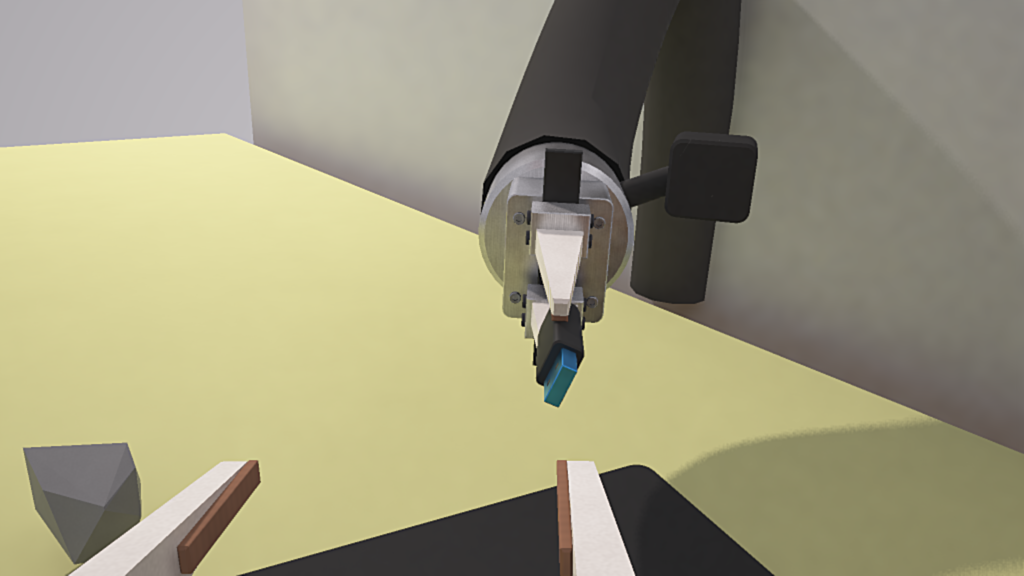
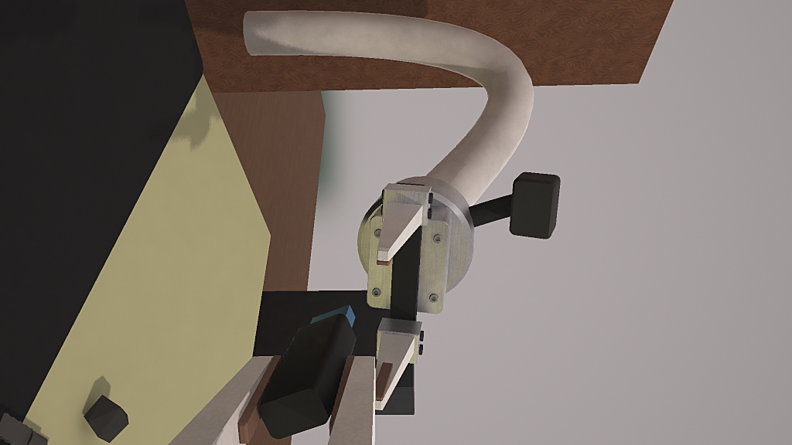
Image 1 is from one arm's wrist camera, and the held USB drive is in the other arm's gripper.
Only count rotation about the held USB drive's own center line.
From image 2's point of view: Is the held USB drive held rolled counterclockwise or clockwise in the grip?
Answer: counterclockwise
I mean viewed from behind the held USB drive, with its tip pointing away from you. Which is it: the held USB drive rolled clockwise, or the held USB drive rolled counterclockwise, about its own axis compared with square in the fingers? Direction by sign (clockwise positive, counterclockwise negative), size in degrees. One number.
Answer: -21
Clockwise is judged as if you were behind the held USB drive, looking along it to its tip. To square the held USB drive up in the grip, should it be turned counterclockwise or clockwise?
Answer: clockwise
